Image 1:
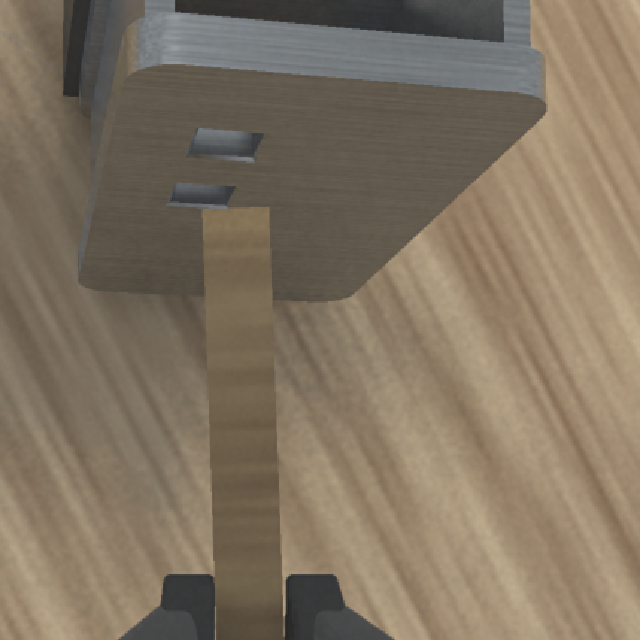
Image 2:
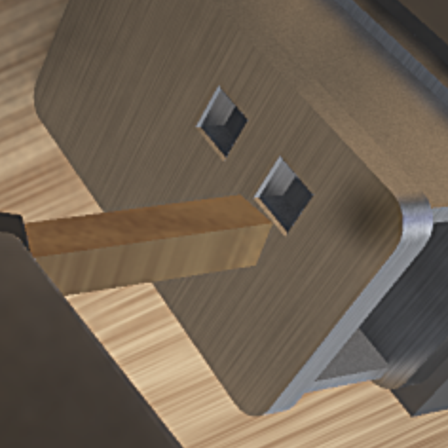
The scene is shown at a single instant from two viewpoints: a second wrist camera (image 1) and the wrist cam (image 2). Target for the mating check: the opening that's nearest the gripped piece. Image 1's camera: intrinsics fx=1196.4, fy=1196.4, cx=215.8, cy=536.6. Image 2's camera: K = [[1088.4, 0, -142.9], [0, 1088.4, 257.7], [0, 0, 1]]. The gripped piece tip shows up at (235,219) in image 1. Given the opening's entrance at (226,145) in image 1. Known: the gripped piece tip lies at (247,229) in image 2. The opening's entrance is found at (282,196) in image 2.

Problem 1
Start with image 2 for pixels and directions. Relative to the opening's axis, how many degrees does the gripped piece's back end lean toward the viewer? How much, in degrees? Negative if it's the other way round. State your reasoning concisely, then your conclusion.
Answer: Leading end at (247,229)
30 mm back along its center line: (60,257)
If it were straight, that would be at (62,251)
The difference has a component of 3.2 px away from the viewer
At about 4.35 px/mm, that's 3.2 / 4.35 = 0.7 mm
Its back end leans asin(0.7 / 30) = 1° that way, so its leading end points toward the viewer
Answer: -1
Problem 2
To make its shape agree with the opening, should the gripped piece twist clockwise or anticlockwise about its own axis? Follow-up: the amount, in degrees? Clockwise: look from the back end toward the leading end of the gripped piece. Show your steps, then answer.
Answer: Across its leading end, its midline runs from (239,250) to (256,208)
Matched to the opening, that would run from (237,247) to (259,211)
So it's rolled about 10° anticlockwise
Answer: clockwise, 10°
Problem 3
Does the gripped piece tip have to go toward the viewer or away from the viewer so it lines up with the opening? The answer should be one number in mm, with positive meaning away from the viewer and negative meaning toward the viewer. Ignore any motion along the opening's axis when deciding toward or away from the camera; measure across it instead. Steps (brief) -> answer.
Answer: Image 2: leading end at (247,229), opening at (282,196)
Image 1: leading end at (235,219), opening at (226,145)
Let g be the gap along the axis, d the offset away from image 2's camera, and s the offset downward in image 2
s ≈ 4.1 mm
In image 2 it looks 4.8 mm out along the axis: 0.72 g + 0.69 d - 0.01 s = 4.8
In image 1 it looks 0.9 mm across the axis (right is positive): 0.61 d + 0.79 s = 0.9
Solving: g = 10.4 mm, d = -3.8 mm
Answer: 3.8
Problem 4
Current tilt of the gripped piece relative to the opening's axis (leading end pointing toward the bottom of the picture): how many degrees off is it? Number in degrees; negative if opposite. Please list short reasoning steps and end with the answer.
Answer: Leading end at (247,229)
30 mm back along its center line: (60,257)
If it were straight, that would be at (62,251)
The difference has a component of 5.3 px toward the bottom of the picture
At about 7.86 px/mm, that's 5.3 / 7.86 = 0.7 mm
Its back end leans asin(0.7 / 30) = 1° that way, so its leading end points toward the top of the picture
Answer: -1
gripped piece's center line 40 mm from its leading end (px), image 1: (247,587)
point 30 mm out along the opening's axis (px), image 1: (227,406)
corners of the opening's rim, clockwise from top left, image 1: (199,129), (266,134), (252,160), (189,156)
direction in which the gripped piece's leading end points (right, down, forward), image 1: [-0.03, -1.00, 0.07]
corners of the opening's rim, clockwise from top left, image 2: (280,160), (310,195), (285,233), (256,197)
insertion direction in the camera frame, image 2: [0.92, -0.10, 0.38]
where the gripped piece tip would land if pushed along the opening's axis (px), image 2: (306,222)
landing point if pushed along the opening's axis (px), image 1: (234,125)
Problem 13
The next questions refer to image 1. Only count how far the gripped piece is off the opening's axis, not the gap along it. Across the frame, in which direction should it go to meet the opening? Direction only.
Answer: left
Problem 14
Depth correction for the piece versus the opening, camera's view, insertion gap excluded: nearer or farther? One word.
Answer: farther
